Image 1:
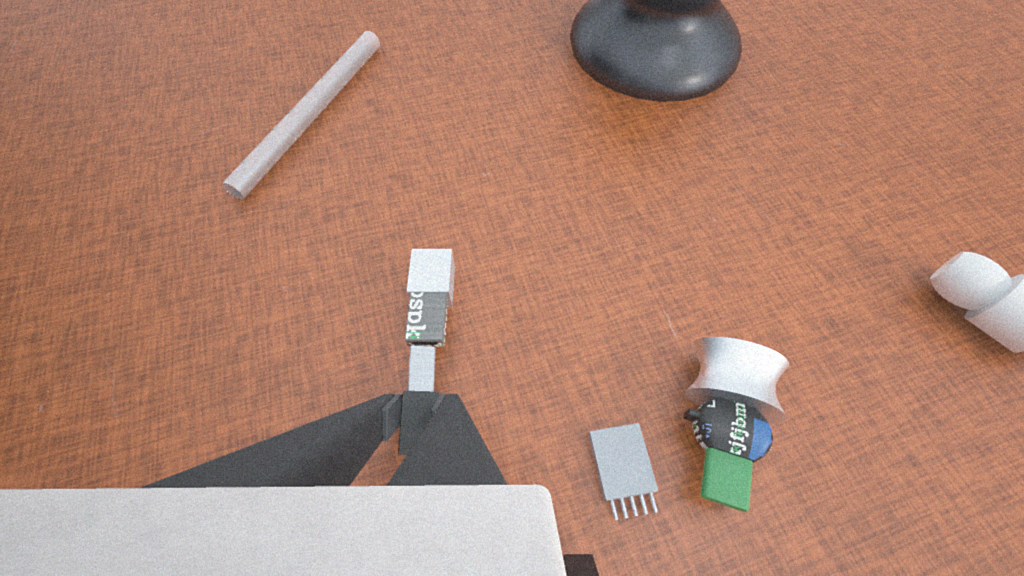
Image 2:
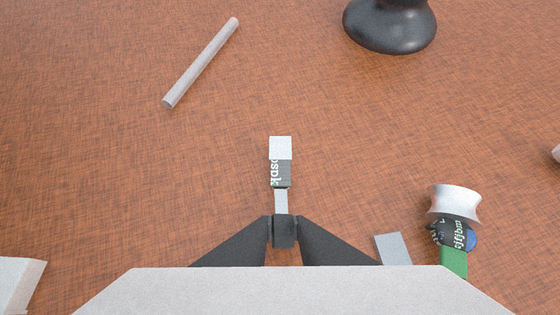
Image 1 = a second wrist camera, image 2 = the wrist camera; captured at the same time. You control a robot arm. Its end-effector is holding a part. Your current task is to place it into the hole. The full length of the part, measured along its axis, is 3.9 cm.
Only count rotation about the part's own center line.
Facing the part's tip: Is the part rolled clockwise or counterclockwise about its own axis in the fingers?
Counterclockwise

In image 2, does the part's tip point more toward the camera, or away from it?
Away
